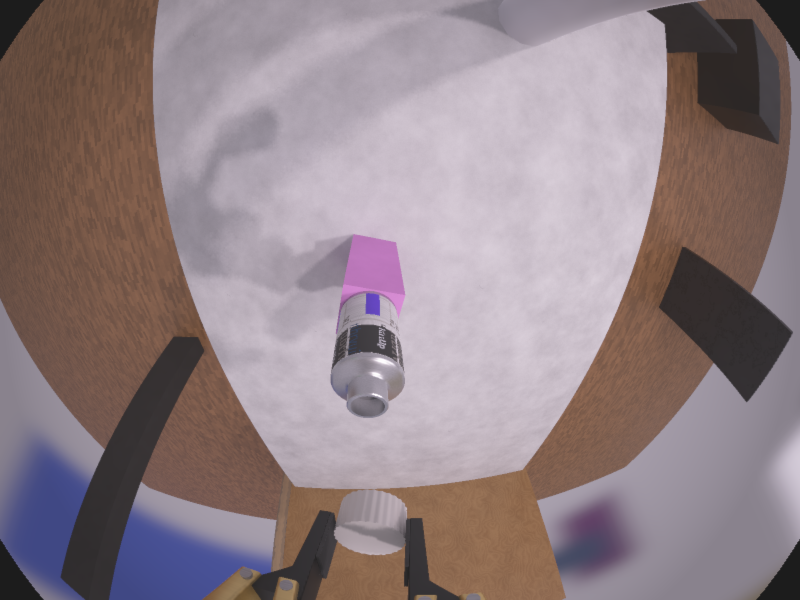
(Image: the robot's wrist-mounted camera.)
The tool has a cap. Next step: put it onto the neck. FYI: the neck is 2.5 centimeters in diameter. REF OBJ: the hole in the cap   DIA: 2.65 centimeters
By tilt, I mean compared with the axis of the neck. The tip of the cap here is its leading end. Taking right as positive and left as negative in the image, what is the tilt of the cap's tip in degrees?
8°

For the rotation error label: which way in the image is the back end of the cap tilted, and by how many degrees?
Left, 8°

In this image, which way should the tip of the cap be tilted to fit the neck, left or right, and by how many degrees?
Left, 8 degrees

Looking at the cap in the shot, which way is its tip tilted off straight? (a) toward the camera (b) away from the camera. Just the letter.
b

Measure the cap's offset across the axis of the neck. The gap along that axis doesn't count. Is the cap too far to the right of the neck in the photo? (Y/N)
Y

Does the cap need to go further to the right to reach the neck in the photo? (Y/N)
N
